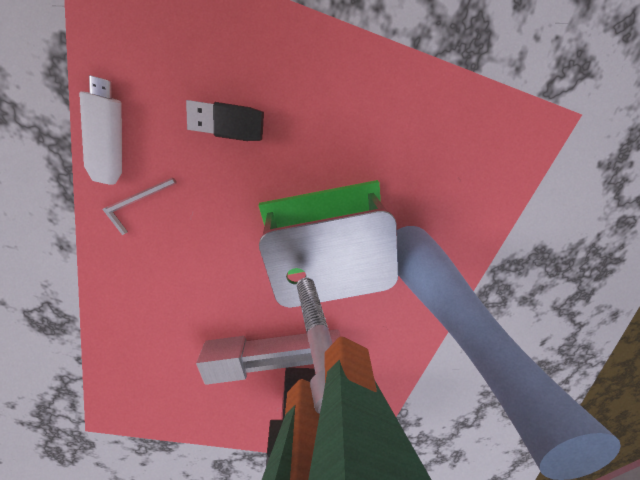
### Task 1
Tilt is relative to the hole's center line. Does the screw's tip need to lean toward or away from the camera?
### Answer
It needs to lean away from the camera.
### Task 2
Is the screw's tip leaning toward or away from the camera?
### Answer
It's leaning toward the camera.
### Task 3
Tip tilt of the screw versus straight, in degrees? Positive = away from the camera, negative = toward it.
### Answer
-4°
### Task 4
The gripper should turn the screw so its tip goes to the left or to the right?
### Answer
So the tip goes to the right.
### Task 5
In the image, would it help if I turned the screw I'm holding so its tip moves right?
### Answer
Yes
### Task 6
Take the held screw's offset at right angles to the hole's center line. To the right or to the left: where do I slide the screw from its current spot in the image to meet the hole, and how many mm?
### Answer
To the left, 3.9 mm
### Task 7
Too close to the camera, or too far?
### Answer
Too close.
